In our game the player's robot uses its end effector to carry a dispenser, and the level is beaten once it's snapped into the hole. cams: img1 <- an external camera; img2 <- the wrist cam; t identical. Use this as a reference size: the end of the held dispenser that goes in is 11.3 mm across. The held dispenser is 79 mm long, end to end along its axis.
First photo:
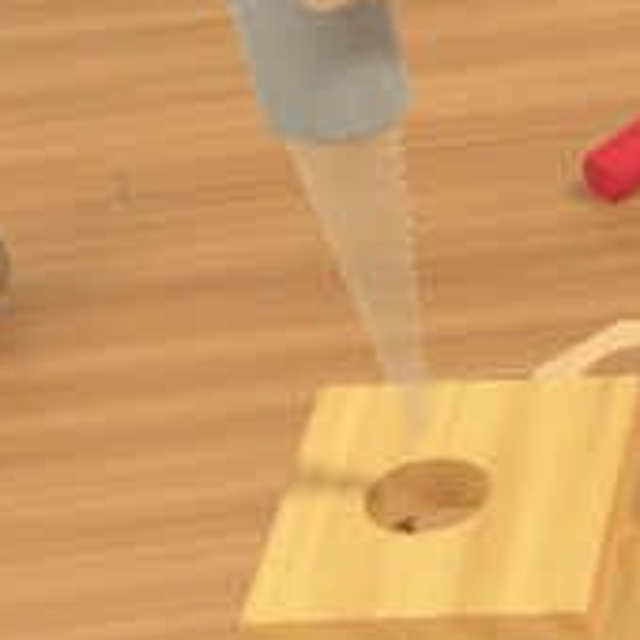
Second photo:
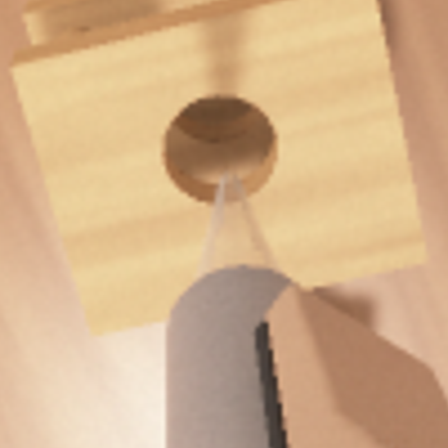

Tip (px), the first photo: (420, 428)
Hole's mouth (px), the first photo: (427, 495)
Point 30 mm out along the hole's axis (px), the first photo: (364, 252)
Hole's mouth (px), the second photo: (220, 150)
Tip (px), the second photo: (229, 181)
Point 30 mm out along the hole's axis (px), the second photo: (228, 257)
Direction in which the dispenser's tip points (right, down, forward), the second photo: [0.02, -0.47, 0.88]
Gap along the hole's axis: 8.1 mm
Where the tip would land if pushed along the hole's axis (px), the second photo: (227, 155)
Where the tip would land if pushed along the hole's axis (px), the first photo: (436, 491)
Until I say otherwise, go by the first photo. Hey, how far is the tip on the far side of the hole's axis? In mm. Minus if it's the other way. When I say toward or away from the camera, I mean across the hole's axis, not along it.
0.4
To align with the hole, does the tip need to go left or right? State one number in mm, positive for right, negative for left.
-1.0
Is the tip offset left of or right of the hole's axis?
Right
